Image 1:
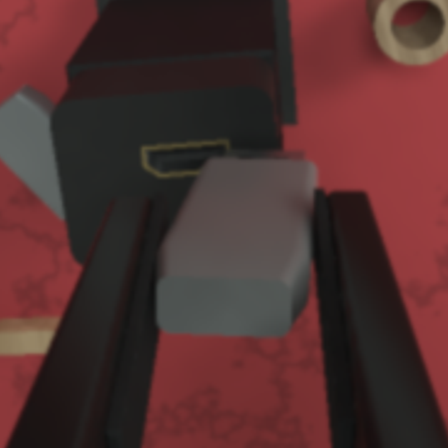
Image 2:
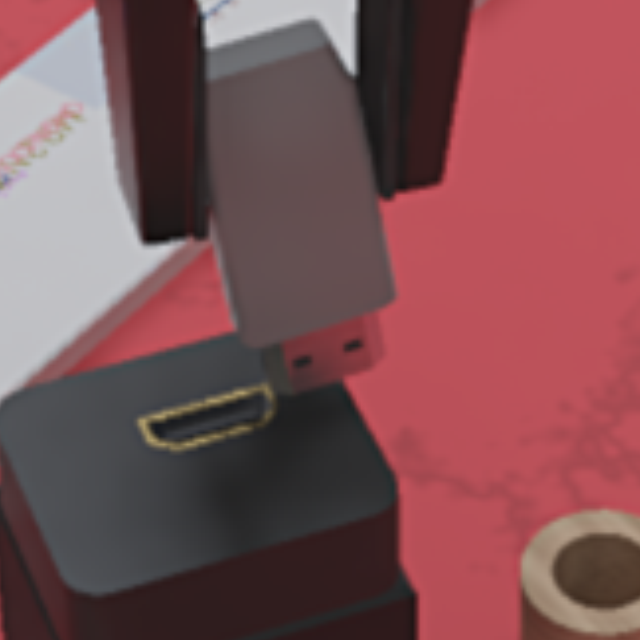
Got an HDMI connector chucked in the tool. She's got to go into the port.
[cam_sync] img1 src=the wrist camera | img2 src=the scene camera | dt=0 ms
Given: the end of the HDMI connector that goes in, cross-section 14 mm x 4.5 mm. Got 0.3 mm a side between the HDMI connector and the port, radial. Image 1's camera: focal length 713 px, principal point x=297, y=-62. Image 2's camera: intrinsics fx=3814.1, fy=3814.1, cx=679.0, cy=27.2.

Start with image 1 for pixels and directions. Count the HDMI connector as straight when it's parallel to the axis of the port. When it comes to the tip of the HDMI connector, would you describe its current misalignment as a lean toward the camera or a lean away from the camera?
Away

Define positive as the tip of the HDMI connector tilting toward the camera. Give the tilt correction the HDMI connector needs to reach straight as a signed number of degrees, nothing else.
9

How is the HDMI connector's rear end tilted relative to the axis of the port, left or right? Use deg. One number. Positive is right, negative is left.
-7

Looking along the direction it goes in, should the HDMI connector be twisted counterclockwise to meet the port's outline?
Yes.

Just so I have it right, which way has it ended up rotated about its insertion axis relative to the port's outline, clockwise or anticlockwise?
Clockwise

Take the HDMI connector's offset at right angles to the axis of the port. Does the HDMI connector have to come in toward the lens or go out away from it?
out

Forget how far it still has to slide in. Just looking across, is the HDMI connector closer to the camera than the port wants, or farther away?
closer
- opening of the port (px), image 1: x=186, y=159
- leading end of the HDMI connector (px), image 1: x=266, y=162
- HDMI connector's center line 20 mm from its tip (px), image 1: x=251, y=211
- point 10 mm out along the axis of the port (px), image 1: x=180, y=190
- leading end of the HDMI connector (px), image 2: x=328, y=372
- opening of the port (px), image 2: x=211, y=420
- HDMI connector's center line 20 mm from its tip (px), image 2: x=298, y=232
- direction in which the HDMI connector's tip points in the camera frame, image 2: [0.13, 0.85, 0.52]
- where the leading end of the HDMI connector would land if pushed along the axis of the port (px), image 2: x=329, y=389
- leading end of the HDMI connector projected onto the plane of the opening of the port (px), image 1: x=266, y=154

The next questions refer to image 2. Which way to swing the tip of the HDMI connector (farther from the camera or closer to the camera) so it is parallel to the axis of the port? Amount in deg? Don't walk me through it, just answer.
8° farther

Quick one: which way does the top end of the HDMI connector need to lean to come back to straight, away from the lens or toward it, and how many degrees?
Toward the lens, 8°
